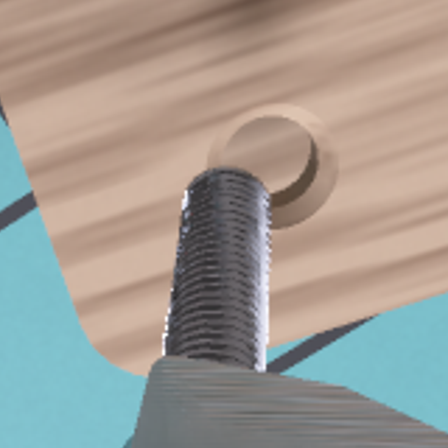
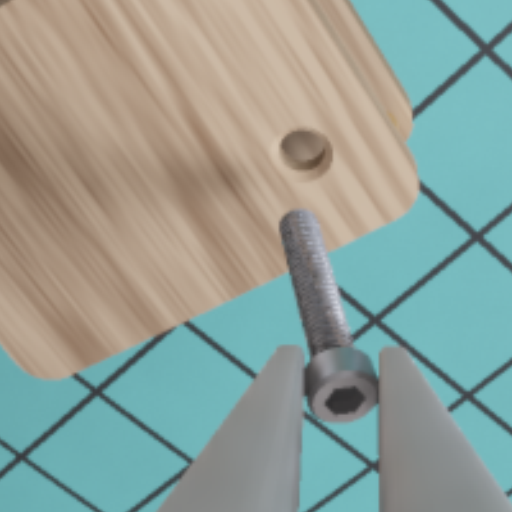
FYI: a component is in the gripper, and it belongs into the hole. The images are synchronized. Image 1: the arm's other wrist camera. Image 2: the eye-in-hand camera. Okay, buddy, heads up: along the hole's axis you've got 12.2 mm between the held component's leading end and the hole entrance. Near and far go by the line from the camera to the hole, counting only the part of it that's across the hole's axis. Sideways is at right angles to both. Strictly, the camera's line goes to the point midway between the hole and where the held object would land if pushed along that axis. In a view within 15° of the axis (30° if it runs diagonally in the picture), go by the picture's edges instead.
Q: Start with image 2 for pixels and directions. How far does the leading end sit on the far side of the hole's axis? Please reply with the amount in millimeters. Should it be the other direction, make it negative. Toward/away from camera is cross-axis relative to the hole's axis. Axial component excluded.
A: 4.9

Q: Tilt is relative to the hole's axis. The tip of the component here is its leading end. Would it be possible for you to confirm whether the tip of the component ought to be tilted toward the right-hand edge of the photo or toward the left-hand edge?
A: It ought to be tilted toward the right-hand edge.

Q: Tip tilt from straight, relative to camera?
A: 6° toward the camera.

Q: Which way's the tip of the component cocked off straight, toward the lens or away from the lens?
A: Toward
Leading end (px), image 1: [227, 203]
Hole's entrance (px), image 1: [272, 167]
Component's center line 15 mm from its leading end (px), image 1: [217, 318]
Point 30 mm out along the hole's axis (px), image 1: [346, 314]
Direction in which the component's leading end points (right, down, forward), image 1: [0.18, -0.49, 0.85]
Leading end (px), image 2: [297, 223]
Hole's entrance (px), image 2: [301, 154]
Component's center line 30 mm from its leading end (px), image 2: [335, 364]
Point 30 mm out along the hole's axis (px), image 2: [292, 261]
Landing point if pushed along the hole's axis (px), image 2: [301, 182]
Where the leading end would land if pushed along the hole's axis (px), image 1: [207, 153]
